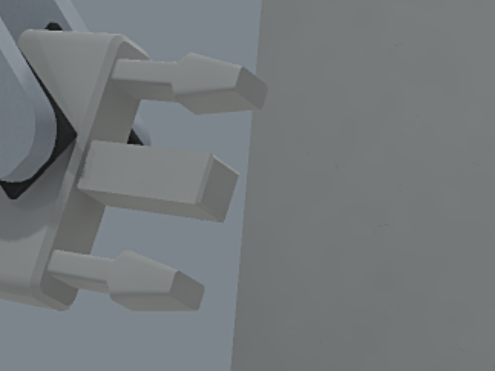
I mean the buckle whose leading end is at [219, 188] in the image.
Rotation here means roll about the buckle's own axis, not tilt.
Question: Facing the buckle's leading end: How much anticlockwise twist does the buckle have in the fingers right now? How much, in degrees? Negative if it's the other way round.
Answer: -14.9
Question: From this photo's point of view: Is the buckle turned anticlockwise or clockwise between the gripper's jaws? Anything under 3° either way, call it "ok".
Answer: clockwise
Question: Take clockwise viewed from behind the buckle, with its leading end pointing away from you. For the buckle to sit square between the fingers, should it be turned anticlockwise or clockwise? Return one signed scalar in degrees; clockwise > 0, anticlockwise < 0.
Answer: 14.9
